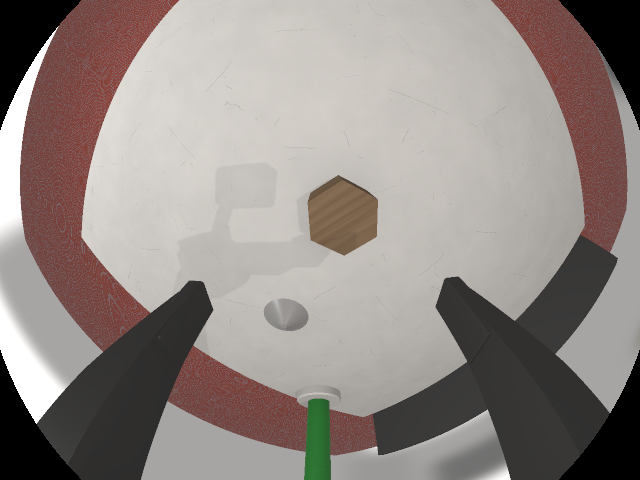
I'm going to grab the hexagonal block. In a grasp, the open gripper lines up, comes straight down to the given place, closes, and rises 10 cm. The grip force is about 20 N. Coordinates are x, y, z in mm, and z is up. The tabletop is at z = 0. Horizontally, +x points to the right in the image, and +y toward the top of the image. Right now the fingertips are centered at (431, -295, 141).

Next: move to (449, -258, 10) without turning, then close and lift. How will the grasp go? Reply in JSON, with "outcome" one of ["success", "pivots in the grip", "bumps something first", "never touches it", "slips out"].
{"outcome": "slips out"}

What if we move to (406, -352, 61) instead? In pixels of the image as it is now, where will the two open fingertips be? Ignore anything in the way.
(239, 290) and (351, 291)

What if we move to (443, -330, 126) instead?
(256, 330) and (428, 323)

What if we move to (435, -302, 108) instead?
(244, 271) and (418, 268)

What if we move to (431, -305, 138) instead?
(216, 309) and (431, 306)

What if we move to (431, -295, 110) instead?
(233, 262) and (413, 259)

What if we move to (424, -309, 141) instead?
(204, 317) and (417, 317)

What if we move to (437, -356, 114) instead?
(260, 342) and (403, 339)
